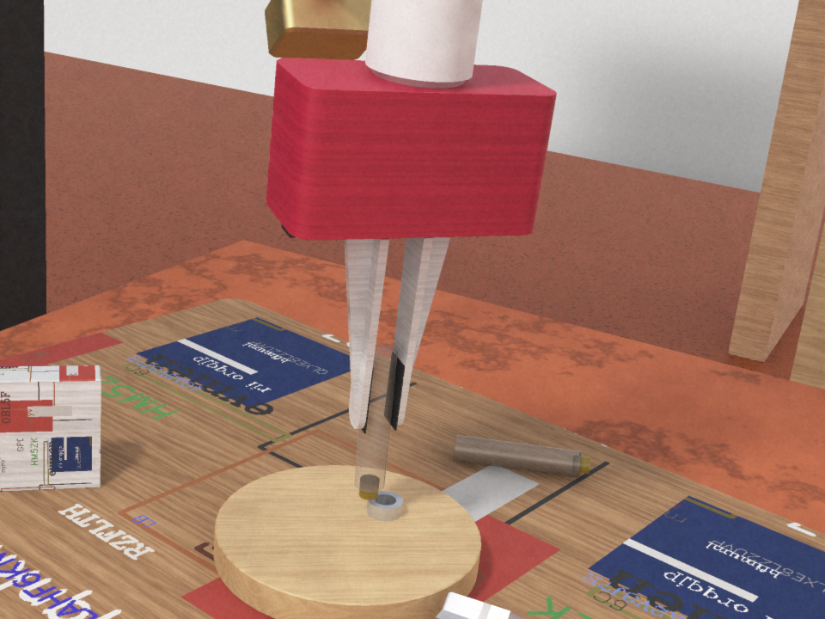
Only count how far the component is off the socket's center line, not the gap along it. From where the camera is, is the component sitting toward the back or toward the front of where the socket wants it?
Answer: front
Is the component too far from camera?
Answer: No
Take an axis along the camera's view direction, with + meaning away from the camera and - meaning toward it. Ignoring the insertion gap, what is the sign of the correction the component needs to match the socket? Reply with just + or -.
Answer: +
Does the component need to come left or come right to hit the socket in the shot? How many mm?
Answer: Right, 8 mm
